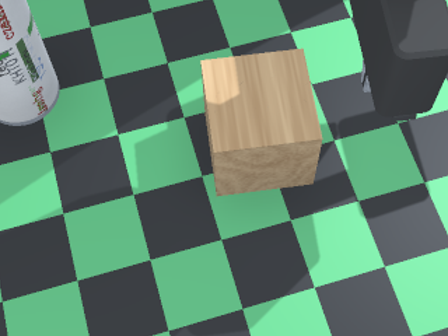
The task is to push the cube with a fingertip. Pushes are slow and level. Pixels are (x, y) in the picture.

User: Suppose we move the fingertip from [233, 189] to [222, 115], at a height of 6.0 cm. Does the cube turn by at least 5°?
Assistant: Yes.

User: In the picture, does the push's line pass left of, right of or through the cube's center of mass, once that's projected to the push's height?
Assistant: Left of it

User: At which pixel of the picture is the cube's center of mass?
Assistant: [258, 124]
